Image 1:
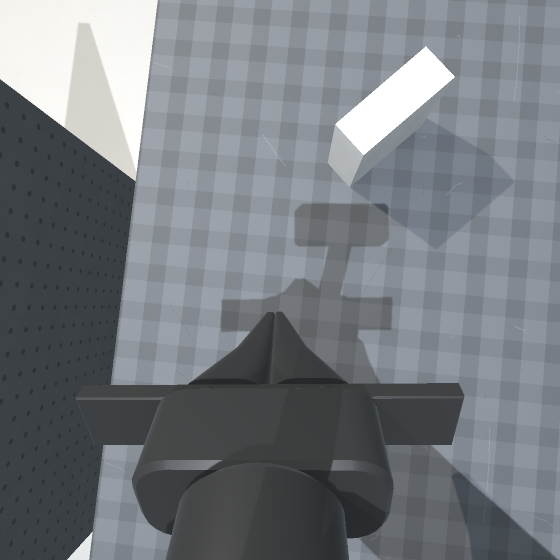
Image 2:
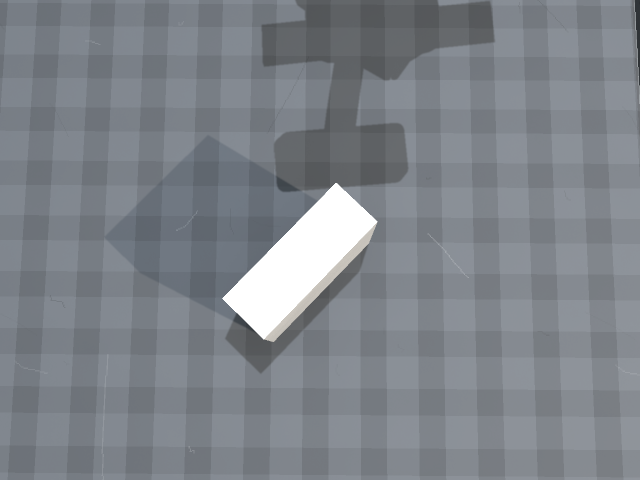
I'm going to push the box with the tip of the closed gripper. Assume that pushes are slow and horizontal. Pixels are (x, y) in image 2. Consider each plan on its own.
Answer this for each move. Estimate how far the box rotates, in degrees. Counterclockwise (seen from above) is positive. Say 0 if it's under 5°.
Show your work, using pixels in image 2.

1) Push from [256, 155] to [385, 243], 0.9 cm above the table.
Center of mass: [302, 268]
Looking along the push, its line passes 3.5 cm left of the center of mass.
Pushing on the left turns it clockwise.
Answer: -32

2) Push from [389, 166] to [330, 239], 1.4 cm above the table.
Center of mass: [302, 268]
The line of the push goes through the center of mass.
That leaves almost no lever to turn it.
Answer: 0

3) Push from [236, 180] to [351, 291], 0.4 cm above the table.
Center of mass: [302, 268]
Looking along the push, its line passes 1.0 cm left of the center of mass.
Pushing on the left turns it clockwise.
Answer: -53
